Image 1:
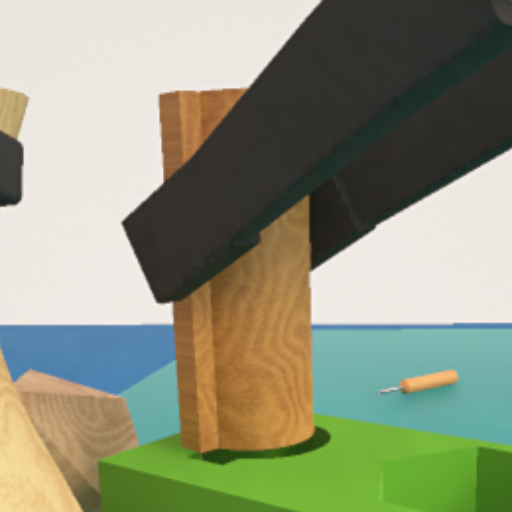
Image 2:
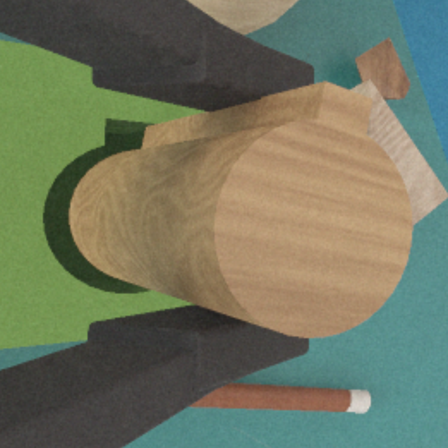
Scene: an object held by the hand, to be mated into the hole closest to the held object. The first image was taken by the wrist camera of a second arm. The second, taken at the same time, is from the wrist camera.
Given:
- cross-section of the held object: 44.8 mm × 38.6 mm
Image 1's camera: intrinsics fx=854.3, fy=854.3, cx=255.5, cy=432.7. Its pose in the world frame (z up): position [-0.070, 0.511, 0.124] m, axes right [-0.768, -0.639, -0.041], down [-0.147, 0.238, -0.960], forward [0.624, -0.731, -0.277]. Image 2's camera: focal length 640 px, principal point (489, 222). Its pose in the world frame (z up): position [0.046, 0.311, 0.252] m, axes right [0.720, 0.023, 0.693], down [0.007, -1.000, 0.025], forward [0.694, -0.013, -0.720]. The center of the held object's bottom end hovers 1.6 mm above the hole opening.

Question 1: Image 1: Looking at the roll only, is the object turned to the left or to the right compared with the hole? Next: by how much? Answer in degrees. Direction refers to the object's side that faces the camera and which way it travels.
Left, 10°
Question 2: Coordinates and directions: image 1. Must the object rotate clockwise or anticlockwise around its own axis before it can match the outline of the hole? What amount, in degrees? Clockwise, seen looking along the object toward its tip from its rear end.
Anticlockwise, 10°
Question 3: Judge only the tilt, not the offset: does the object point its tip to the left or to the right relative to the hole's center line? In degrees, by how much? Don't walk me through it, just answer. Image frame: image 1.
0°
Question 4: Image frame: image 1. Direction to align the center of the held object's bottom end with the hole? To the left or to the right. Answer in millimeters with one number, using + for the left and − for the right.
-2.7
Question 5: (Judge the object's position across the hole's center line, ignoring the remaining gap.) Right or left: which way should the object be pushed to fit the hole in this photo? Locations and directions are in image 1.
It should be pushed to the right.
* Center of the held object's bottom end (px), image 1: (254, 432)
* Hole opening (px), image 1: (263, 438)
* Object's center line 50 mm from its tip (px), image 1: (247, 277)
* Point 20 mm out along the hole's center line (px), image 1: (260, 378)
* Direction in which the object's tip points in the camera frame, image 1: [0.04, 0.96, 0.27]
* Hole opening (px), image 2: (133, 218)
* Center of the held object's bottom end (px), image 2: (146, 216)
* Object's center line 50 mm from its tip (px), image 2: (211, 220)
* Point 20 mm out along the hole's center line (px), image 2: (155, 219)
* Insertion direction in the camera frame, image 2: [-0.69, -0.03, 0.72]
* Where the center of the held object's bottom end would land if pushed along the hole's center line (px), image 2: (145, 216)
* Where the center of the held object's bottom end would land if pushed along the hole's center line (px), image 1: (254, 437)
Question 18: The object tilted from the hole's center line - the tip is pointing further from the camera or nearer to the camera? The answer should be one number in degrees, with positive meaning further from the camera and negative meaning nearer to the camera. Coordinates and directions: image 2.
0
